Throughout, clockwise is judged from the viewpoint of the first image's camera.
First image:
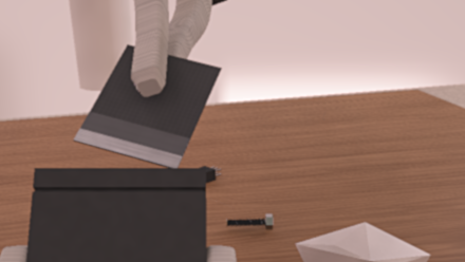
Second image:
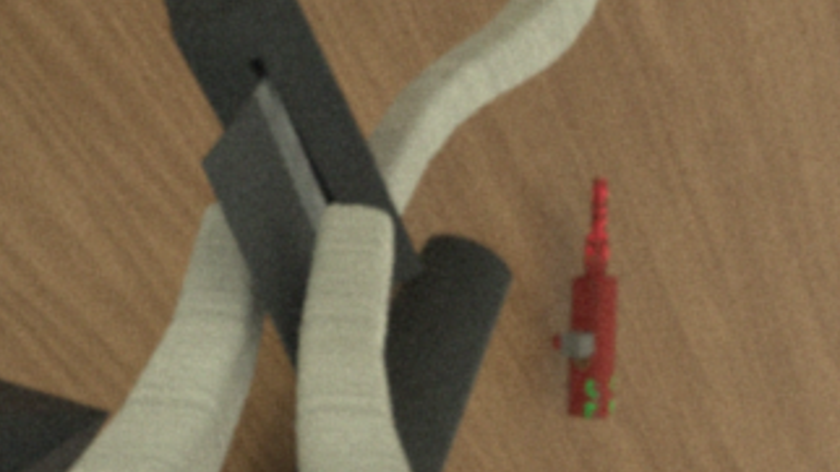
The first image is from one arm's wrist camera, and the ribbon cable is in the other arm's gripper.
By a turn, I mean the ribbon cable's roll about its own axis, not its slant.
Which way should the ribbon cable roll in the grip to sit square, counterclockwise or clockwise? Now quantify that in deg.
Counterclockwise, 22.9°
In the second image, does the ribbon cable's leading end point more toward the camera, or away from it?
Away
